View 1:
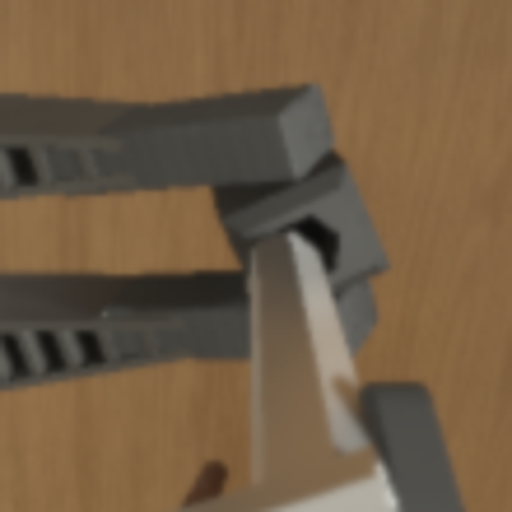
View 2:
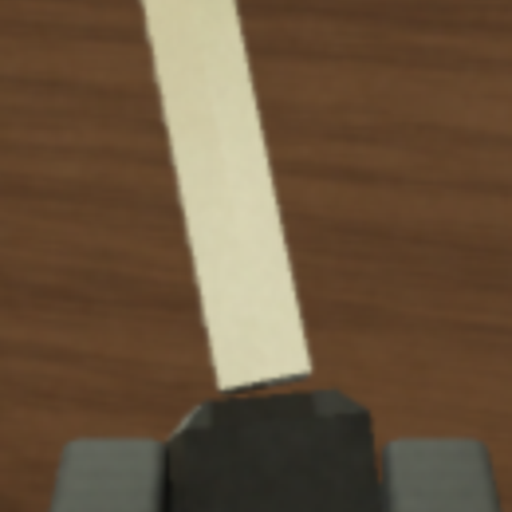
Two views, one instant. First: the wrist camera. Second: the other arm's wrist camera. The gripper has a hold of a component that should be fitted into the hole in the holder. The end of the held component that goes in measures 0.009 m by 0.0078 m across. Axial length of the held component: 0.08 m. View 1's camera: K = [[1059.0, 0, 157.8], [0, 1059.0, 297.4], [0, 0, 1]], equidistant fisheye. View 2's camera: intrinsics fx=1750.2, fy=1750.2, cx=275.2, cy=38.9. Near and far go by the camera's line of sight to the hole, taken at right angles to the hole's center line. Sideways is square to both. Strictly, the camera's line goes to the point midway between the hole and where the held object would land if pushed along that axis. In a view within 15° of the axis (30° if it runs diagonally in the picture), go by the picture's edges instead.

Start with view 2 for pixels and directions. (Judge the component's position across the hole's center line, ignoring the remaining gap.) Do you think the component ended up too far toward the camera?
Yes
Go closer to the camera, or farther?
Farther.
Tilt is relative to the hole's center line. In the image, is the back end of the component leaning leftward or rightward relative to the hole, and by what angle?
Leftward, 6°
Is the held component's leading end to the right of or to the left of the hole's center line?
Right
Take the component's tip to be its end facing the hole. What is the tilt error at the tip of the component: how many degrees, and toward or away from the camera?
4° away from the camera
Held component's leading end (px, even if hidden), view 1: (283, 264)
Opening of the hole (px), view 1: (306, 250)
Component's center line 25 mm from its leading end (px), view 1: (291, 316)
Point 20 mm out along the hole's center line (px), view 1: (332, 301)
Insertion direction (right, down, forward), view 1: [-0.01, -0.32, 0.95]
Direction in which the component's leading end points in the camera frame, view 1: [0.08, -0.24, 0.97]
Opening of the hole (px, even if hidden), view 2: (258, 401)
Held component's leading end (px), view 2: (264, 388)
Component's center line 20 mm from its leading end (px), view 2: (218, 159)
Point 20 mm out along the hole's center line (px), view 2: (236, 176)
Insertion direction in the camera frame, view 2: [0.10, 0.96, -0.28]
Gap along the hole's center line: 0.8 mm
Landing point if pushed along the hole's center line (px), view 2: (265, 398)
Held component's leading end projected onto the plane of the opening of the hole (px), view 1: (282, 262)
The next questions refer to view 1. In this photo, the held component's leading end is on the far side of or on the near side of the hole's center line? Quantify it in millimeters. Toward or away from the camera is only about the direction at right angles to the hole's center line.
0.1 mm to the far side
